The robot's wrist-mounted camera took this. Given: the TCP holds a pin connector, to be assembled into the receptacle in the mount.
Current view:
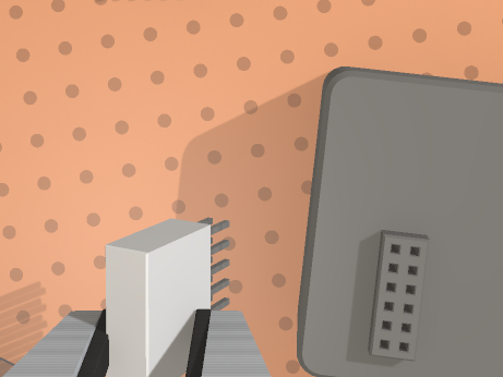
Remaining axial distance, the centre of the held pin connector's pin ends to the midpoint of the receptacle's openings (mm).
2.7 mm

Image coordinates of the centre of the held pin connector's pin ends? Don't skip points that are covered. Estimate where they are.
(218, 270)

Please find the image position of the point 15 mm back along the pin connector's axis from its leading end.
(169, 297)

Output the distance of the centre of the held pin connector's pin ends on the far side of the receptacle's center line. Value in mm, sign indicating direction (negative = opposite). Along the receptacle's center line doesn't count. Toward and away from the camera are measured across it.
-6.0

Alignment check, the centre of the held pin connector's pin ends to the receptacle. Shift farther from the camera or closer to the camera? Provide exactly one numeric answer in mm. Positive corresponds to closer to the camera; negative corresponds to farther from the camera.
-6.0

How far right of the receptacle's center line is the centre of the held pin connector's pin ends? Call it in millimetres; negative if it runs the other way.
-32.3

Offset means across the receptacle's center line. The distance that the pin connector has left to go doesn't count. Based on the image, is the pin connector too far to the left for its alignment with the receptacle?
Yes

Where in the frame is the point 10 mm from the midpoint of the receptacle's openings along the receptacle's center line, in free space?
(406, 318)

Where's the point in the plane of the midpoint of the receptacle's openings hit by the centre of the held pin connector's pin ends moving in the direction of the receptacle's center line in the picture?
(220, 265)

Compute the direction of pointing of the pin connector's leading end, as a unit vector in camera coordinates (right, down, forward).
[0.47, -0.04, 0.88]

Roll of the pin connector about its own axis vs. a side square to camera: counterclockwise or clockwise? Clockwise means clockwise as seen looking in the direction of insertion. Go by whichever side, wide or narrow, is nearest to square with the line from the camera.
Clockwise

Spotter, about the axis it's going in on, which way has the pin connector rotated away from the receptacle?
Counterclockwise

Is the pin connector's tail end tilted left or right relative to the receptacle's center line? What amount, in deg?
25.2 degrees left

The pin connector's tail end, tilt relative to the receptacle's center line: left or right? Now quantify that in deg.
25.2 degrees left

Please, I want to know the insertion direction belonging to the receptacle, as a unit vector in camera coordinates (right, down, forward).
[0.05, -0.02, 1.00]

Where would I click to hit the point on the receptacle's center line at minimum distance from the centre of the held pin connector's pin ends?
(401, 303)
